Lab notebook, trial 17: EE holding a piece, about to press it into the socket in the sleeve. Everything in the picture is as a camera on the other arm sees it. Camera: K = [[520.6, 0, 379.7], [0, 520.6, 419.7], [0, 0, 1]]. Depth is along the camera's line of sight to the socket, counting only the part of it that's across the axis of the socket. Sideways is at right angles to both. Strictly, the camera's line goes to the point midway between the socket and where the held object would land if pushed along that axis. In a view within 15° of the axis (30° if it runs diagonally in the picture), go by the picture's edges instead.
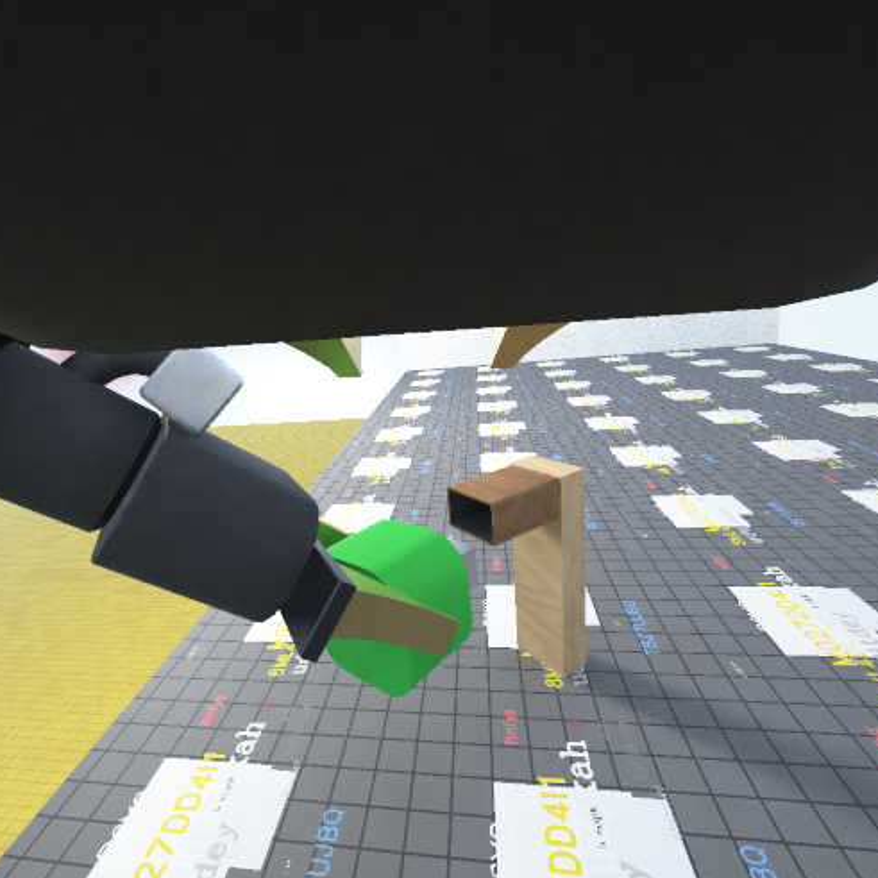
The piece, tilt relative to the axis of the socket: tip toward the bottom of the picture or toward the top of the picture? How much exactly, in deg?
8 degrees up
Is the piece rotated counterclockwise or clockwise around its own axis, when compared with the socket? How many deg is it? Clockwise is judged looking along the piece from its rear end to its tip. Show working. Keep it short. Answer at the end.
Across its tip, its midline runs from (449, 538) to (453, 572)
Matched to the socket, that would run from (450, 538) to (452, 572)
So it's rolled about 2° counterclockwise
=> 2 degrees counterclockwise
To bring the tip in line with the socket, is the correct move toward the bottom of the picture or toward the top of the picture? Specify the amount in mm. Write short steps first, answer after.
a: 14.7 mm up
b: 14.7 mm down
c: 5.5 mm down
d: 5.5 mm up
Tip at (451, 555), socket at (469, 515)
Gap along the axis ≈ 17.2 mm
Pushed straight in, it lands at (477, 544)
Its miss has a component of 30.0 px toward the bottom of the picture
Scale that way ≈ 2.04 px/mm
Offset = 30.0 / 2.04 = 14.7 mm
=> a
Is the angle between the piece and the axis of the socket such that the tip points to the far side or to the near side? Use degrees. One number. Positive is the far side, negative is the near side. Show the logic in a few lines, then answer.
Tip at (451, 555)
30 mm back along its center line: (411, 583)
If it were straight, that would be at (401, 577)
The difference has a component of 5.9 px to the near side
At about 1.01 px/mm, that's 5.9 / 1.01 = 5.8 mm
Its rear end leans asin(5.8 / 30) = 11° that way, so its tip points to the far side
=> +11
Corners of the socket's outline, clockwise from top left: (448, 488), (491, 505), (493, 544), (450, 524)
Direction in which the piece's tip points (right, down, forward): [0.69, -0.24, 0.68]
